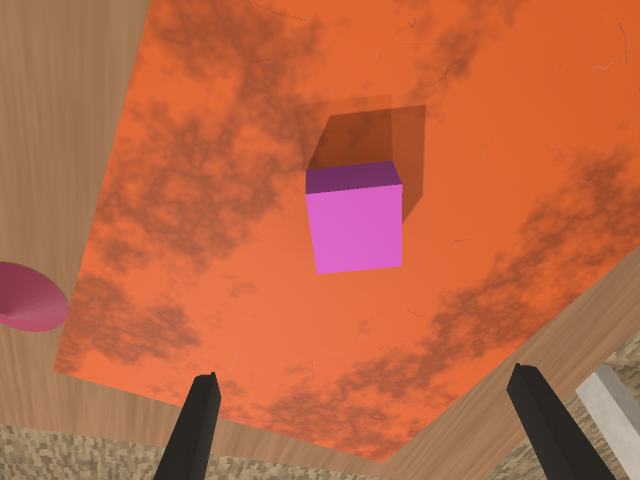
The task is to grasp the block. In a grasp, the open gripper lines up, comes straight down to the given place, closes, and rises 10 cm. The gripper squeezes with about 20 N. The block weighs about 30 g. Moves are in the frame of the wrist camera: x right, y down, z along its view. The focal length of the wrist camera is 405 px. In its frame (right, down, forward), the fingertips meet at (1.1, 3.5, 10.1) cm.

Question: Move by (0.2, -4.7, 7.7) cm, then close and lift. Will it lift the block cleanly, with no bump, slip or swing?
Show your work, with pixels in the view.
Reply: Open fingertips: (266, 215) and (432, 210)
Their height above the table: 0.7 cm
Way in: clear.
The fingers overlap it by 1.6 cm from their tips.
Width at the pads: 3.7 cm
Once gripped, the pads press on it about 5° from head-on.
Weight: about 30 g
Center of mass: (354, 218), 0.0 cm horizontally from the middle of where it's gripped
The pads can hold that.
Answer: Yes.
